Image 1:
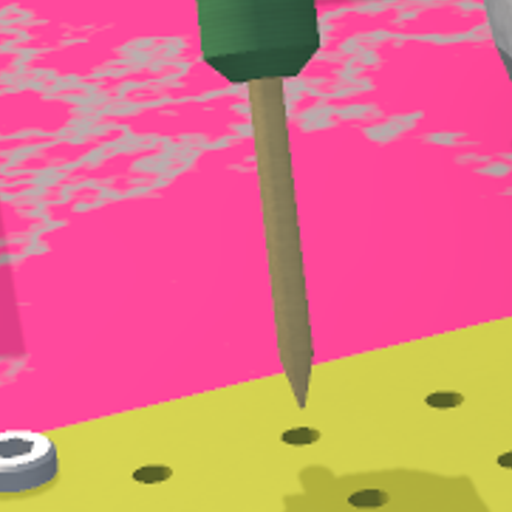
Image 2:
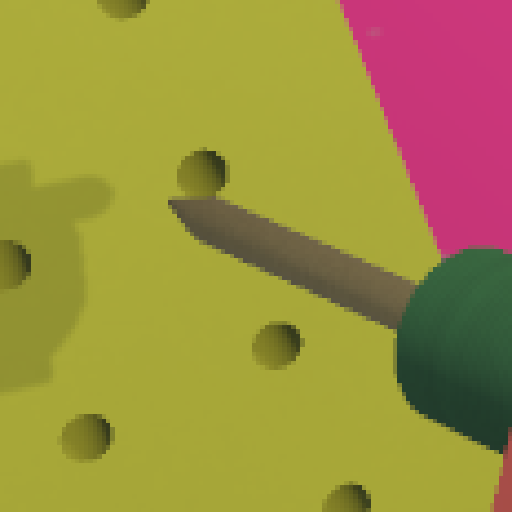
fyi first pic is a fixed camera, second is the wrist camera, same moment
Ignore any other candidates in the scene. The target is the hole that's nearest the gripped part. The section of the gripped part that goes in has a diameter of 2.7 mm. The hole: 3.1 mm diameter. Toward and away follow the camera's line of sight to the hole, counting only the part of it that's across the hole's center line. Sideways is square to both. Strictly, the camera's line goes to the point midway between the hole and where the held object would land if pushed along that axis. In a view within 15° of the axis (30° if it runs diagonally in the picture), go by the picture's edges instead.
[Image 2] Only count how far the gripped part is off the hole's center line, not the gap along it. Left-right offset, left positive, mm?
2.3 mm
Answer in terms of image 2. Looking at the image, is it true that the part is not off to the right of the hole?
Yes
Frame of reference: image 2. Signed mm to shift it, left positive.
-2.3 mm
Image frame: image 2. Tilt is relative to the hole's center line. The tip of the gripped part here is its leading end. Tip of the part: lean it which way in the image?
Right
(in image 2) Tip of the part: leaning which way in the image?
Left
